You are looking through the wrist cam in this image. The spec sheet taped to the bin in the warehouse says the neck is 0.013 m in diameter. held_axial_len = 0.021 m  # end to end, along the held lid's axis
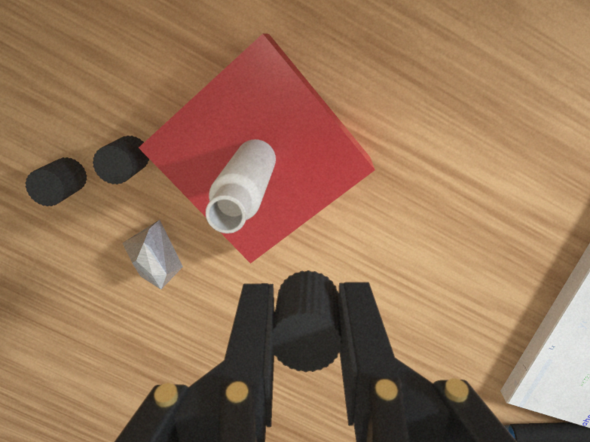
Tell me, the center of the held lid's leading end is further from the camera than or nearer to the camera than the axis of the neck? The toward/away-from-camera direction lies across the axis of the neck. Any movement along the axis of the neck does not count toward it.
Further
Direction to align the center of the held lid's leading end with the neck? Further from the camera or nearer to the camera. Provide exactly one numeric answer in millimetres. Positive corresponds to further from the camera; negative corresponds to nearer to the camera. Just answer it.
-17.3
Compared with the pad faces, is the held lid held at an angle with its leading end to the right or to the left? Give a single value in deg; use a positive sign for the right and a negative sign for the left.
4
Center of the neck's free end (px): [225, 215]
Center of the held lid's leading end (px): [308, 297]
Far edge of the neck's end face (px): [221, 233]
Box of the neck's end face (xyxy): [205, 195, 245, 233]
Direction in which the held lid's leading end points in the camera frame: [0.05, -0.32, 0.95]
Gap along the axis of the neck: 7.0 mm
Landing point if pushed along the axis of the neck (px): [308, 284]
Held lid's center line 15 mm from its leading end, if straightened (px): [306, 328]
